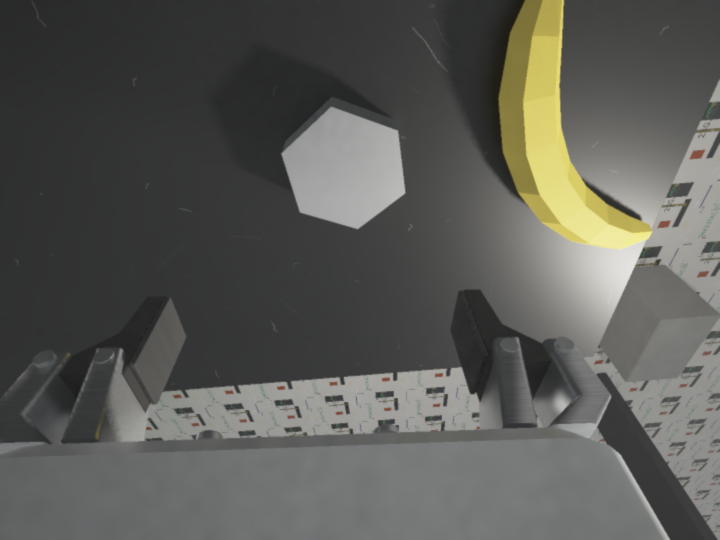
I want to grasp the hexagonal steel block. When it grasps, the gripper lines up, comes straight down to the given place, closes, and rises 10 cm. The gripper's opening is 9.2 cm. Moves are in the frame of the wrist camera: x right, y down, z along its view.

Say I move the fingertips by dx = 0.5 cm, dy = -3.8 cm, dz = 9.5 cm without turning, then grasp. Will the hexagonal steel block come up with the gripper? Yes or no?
No
